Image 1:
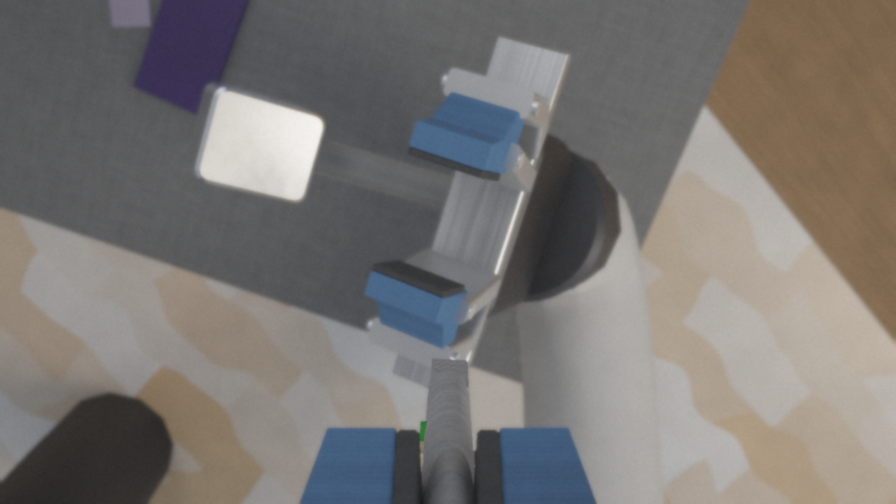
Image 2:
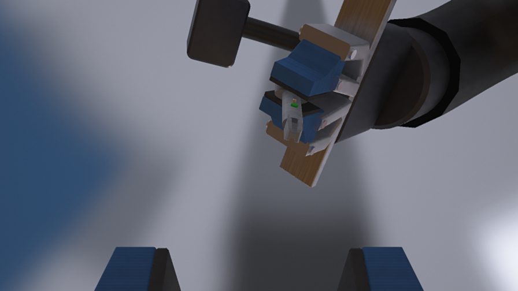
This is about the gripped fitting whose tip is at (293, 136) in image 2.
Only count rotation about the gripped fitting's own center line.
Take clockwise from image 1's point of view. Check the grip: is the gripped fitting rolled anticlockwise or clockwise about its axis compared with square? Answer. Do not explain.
Clockwise

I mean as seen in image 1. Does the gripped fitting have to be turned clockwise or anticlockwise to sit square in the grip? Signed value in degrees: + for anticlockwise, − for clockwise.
4
